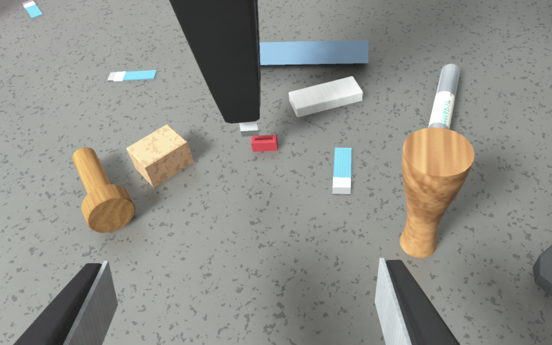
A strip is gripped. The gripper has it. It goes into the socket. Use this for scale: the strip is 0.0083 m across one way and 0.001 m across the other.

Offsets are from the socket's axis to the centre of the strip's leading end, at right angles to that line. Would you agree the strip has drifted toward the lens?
Yes
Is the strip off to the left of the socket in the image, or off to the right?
It's off to the left.
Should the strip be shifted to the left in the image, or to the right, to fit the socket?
It should be shifted to the right.
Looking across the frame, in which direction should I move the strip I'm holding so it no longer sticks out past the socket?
To the right.
